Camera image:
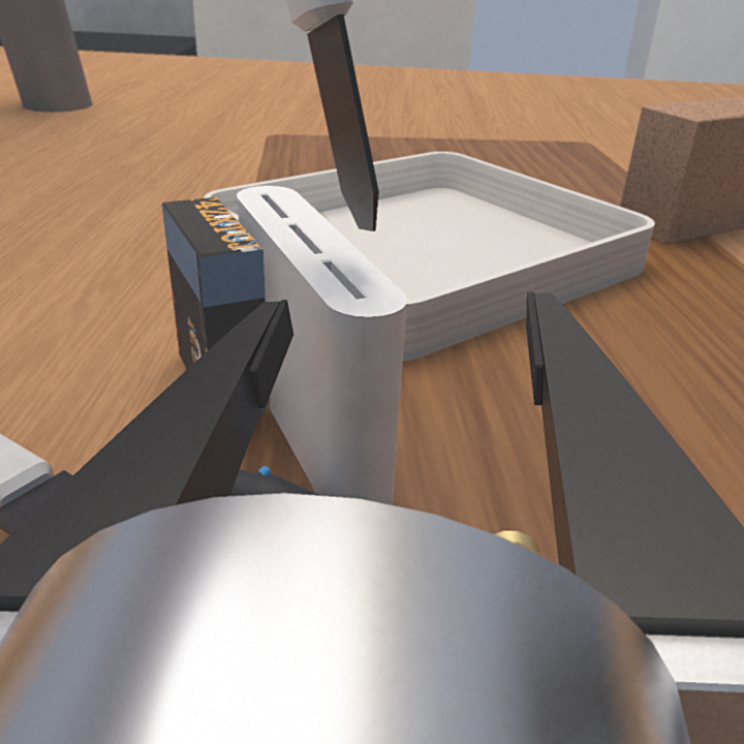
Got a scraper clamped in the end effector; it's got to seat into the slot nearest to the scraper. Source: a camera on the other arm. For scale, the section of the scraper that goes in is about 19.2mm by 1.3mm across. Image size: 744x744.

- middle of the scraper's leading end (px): [367, 230]
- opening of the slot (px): [343, 277]
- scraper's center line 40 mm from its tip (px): [323, 22]
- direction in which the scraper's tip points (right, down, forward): [0.20, 0.92, 0.33]
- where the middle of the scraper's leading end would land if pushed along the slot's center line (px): [365, 269]

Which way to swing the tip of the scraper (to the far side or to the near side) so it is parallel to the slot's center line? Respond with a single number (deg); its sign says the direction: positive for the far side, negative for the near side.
+11.9

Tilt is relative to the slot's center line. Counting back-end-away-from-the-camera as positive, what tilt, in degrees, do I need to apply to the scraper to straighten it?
-11.9 degrees

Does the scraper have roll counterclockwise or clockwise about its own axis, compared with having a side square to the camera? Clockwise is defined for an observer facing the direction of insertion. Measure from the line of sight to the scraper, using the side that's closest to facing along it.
counterclockwise

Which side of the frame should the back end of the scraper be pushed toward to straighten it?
Right

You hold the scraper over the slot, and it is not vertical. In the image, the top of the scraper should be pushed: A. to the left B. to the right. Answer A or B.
B

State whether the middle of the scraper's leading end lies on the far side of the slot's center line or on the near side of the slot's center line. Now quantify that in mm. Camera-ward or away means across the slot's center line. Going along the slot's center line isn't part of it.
far side, 4.6 mm

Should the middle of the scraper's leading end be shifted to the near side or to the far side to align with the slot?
near side
